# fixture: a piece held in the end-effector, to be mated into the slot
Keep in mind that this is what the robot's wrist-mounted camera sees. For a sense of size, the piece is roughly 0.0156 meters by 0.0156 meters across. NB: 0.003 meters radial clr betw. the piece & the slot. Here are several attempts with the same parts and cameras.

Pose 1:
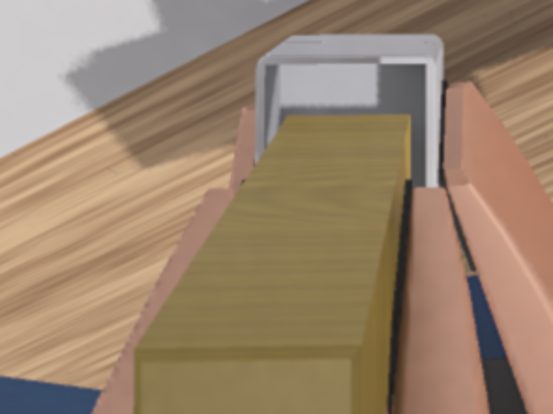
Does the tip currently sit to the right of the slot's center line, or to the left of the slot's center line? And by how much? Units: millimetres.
1.3 mm right
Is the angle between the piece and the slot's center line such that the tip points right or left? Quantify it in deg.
1° left
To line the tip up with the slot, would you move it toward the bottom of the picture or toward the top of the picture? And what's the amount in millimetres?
2.4 mm up
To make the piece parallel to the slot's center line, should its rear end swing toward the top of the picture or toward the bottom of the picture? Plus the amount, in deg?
2° up

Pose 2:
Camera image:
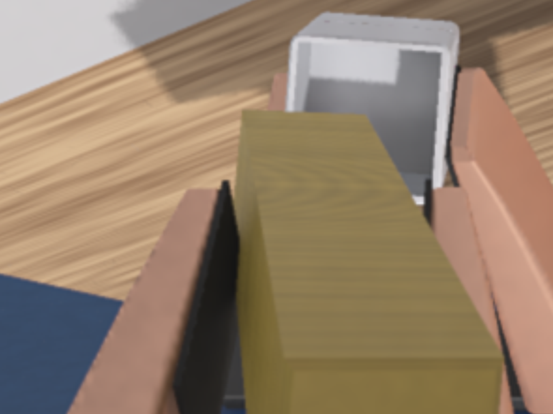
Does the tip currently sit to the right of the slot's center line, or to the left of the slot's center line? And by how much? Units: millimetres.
4.6 mm left
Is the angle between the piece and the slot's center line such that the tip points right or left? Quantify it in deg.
15° left
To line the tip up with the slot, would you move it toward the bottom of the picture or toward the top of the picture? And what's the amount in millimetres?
0.5 mm up
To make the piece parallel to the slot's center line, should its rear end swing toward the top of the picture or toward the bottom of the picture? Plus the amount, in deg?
1° up

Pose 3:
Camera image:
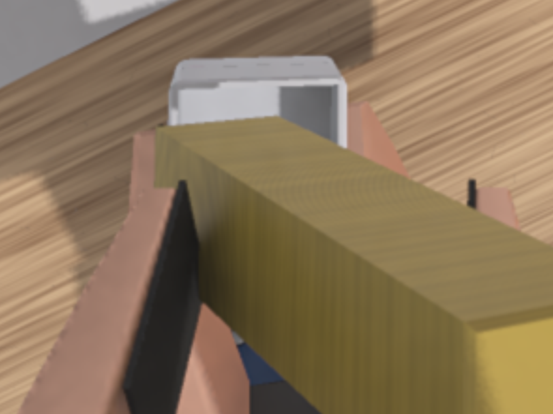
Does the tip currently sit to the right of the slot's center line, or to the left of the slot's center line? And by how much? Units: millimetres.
5.7 mm left
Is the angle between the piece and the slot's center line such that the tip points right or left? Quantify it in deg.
19° left
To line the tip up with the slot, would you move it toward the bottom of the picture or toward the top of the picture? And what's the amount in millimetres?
1.0 mm down
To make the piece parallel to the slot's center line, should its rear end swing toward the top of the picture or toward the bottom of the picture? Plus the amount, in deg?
2° up

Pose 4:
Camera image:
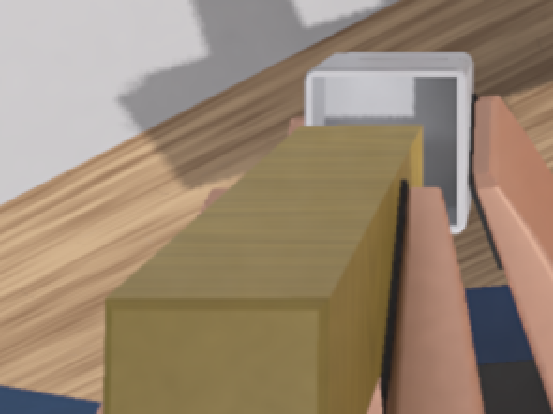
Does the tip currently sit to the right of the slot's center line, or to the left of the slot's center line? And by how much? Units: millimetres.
0.0 mm
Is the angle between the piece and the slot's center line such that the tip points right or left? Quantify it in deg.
0°
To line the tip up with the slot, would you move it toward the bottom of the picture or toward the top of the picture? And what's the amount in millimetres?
0.0 mm
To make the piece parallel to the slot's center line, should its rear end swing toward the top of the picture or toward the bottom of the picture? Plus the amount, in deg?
0°

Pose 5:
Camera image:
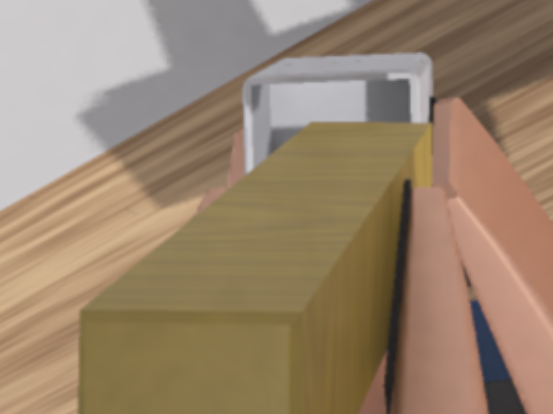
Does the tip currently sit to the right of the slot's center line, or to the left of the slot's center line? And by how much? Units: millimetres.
6.4 mm right
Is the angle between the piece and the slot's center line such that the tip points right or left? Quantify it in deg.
2° right
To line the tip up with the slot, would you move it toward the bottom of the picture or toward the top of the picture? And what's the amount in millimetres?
0.9 mm up
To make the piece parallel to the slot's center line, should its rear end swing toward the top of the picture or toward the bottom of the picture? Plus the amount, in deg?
1° up

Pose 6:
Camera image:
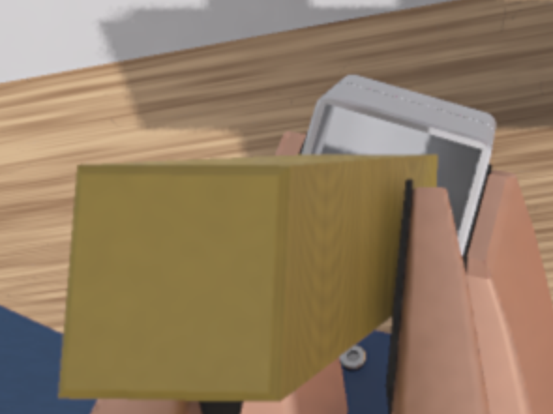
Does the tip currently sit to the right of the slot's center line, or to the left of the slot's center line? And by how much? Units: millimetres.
0.0 mm
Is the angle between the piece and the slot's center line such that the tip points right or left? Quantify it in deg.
4° right
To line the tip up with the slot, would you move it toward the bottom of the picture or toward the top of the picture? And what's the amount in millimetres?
0.3 mm up
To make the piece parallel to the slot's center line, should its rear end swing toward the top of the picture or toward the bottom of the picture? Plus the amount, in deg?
9° down

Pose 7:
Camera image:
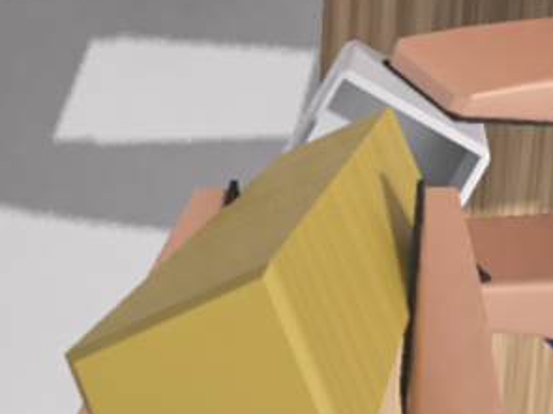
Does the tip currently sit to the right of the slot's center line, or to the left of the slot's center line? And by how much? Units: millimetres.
1.7 mm left
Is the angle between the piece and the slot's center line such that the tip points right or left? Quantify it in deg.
5° right
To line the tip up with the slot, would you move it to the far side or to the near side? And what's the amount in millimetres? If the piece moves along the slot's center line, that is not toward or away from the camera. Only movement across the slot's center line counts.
2.4 mm to the far side
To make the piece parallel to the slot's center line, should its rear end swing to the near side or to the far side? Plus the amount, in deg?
4° to the far side

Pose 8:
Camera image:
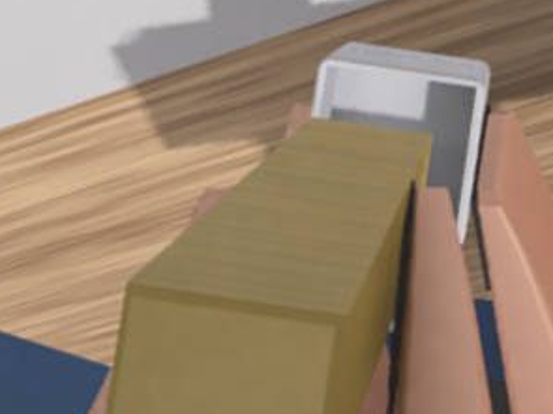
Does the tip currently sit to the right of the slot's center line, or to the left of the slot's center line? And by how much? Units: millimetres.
1.5 mm left
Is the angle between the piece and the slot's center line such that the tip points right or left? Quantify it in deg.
0°
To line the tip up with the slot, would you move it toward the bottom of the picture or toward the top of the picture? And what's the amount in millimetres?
1.1 mm up
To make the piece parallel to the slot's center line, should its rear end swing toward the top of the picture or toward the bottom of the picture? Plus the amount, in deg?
0°
